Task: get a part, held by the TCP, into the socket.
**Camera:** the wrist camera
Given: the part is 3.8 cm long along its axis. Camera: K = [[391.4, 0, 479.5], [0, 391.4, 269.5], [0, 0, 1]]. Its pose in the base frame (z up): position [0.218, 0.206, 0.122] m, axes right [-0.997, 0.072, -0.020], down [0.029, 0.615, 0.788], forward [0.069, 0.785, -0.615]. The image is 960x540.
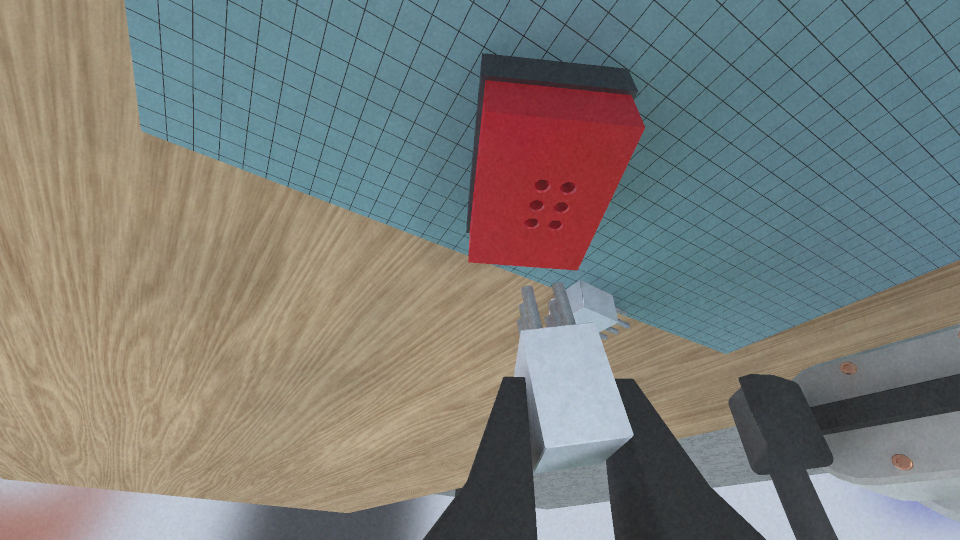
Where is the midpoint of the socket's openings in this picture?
[549, 207]
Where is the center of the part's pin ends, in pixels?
[538, 304]
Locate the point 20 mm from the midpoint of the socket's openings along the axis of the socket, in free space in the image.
[555, 255]
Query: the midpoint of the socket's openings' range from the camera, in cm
12.7 cm
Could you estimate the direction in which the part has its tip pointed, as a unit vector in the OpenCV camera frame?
[-0.12, -0.79, 0.60]
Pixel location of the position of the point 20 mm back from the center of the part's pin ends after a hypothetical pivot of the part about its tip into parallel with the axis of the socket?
[544, 374]
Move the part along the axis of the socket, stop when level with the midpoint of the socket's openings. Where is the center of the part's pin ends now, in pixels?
[531, 215]
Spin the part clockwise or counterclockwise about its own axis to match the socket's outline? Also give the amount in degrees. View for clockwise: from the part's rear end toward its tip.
6° clockwise
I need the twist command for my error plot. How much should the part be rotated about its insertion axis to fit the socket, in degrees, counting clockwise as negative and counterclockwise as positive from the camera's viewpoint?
-6°
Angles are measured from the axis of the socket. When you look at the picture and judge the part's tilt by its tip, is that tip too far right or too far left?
The tip is too far left.
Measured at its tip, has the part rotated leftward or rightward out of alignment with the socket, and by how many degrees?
Leftward, 8°
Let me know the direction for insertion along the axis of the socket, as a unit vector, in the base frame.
[0.00, 0.00, -1.00]
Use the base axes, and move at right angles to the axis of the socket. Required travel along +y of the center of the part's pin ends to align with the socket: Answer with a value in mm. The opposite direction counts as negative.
-3.3
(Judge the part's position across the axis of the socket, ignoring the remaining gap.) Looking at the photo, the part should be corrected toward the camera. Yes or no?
Yes
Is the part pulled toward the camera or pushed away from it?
pushed
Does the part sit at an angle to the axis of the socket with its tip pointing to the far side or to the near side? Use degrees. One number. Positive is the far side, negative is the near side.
-2
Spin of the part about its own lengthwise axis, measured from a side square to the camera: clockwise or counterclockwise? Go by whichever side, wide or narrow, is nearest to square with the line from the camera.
Clockwise
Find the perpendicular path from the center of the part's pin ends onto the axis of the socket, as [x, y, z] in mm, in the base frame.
[-5.5, -3.3, 0.0]
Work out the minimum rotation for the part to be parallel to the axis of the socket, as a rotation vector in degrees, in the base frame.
[1, 8, 0]
